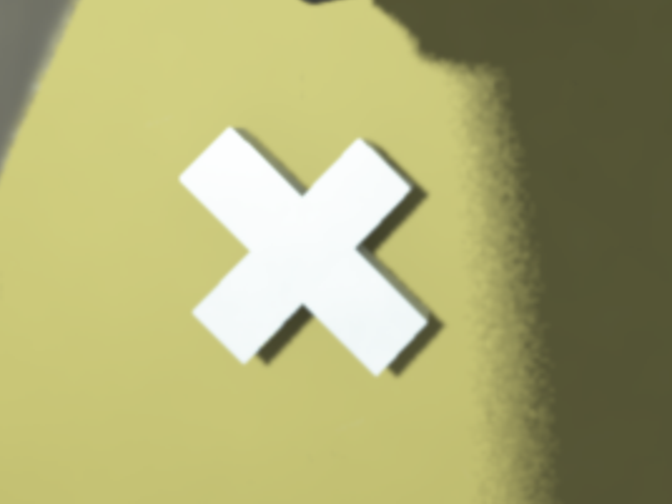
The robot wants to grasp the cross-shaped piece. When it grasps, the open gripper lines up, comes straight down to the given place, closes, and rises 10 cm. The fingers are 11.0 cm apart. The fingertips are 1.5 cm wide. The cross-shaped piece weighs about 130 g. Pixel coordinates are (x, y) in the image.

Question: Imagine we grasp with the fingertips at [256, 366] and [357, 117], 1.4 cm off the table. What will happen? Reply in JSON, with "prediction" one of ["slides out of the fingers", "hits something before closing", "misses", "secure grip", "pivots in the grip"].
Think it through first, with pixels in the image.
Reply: Way in: clear.
The fingers overlap it by 1.4 cm from their tips.
Width at the pads: 9.9 cm
Once gripped, the pads press on it head-on.
Weight: about 130 g
Center of mass: [307, 246], 0.2 cm horizontally from the middle of where it's gripped
The pads can hold that.
Answer: {"prediction": "secure grip"}
